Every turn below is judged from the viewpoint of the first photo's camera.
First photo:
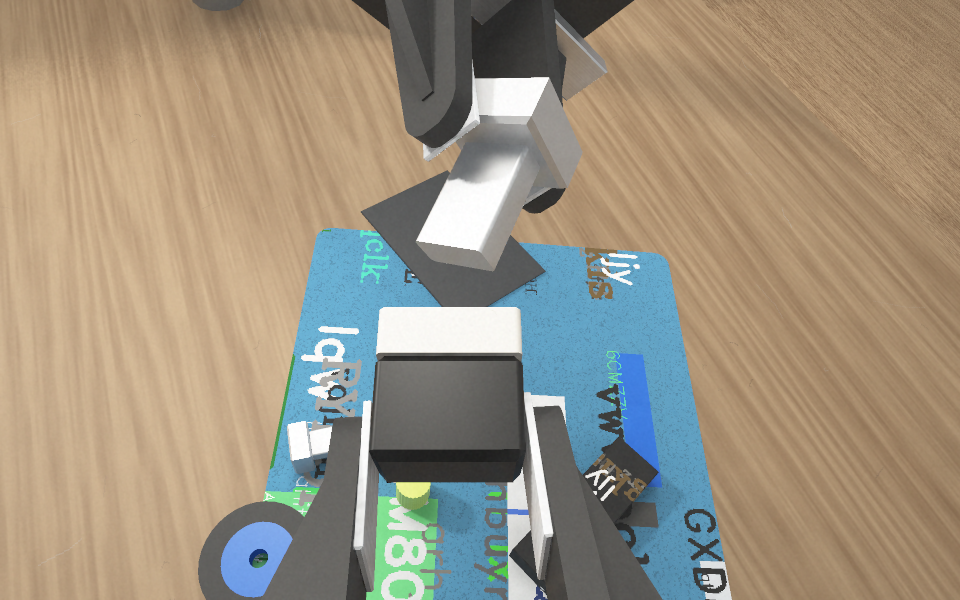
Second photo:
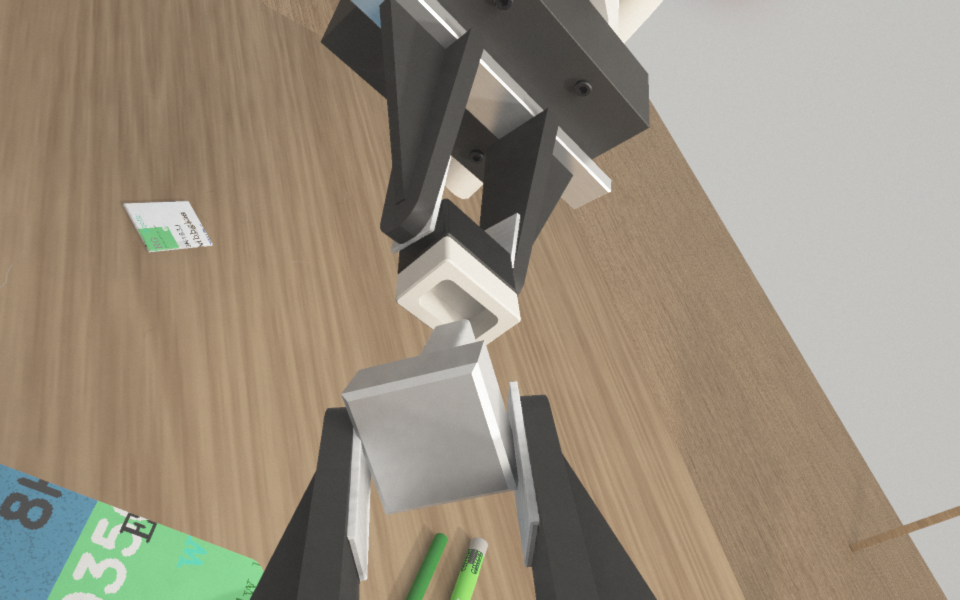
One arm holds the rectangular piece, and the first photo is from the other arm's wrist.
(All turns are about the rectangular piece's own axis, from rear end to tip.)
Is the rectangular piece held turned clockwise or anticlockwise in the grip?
clockwise
